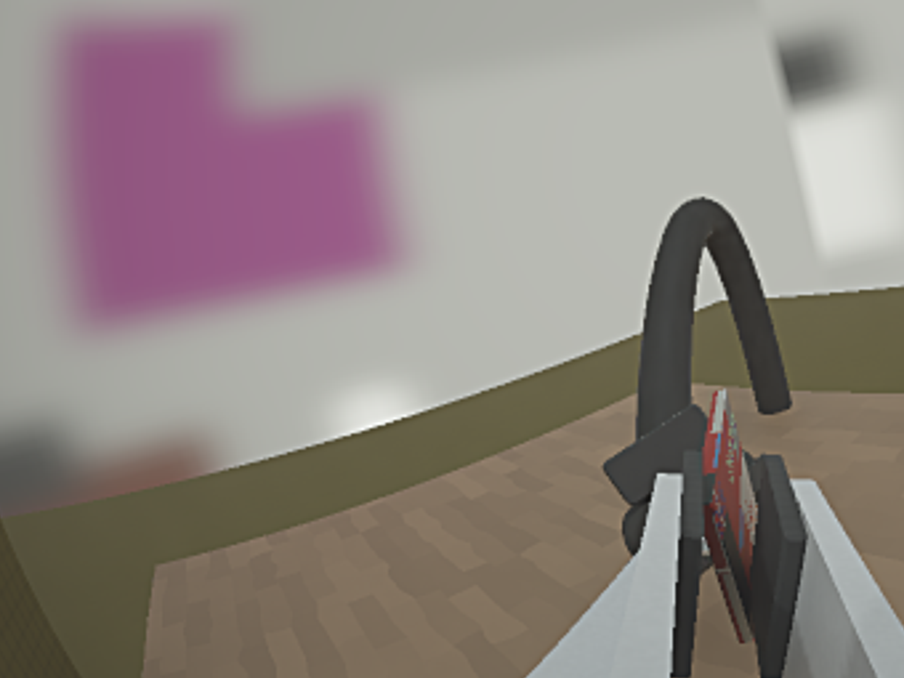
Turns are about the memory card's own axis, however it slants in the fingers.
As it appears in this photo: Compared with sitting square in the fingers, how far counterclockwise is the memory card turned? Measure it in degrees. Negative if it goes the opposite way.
+17.7
